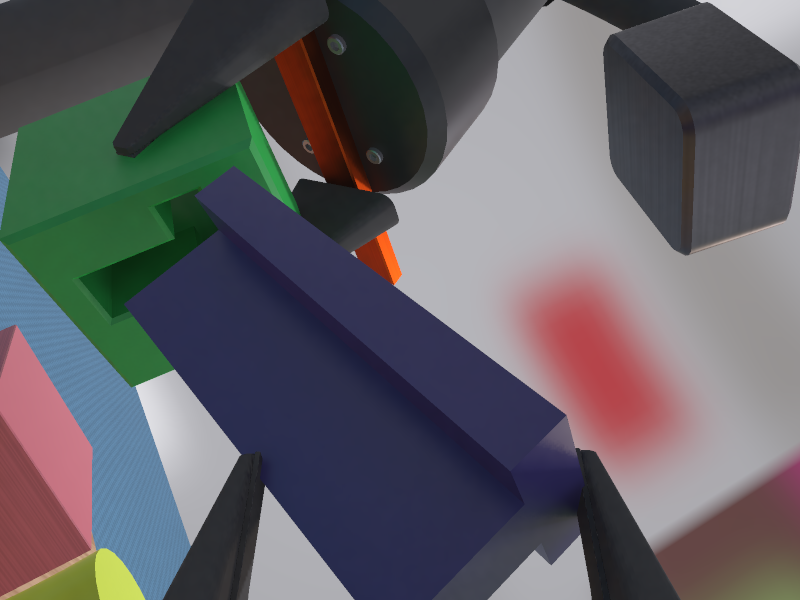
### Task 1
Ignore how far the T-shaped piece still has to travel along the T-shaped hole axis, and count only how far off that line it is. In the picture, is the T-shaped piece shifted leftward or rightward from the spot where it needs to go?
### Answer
It's shifted rightward.
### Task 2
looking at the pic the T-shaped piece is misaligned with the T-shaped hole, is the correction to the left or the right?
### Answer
to the left
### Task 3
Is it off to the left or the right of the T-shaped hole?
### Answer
right
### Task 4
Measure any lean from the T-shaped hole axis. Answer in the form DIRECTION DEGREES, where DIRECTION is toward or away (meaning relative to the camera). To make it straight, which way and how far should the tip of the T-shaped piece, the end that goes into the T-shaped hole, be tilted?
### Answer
toward 6.9
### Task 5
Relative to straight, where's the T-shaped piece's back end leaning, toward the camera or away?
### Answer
It's leaning toward the camera.
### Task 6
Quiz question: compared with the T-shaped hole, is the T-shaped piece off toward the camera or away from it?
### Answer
Toward it
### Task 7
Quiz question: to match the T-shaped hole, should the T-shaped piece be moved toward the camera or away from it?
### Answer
Away from it
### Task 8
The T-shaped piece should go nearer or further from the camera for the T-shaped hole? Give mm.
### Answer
Further, 12.0 mm.
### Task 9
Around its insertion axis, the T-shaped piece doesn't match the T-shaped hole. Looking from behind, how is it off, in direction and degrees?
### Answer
Counter-clockwise by 4.5°
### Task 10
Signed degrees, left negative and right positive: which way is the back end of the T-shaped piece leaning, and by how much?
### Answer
+20.1°
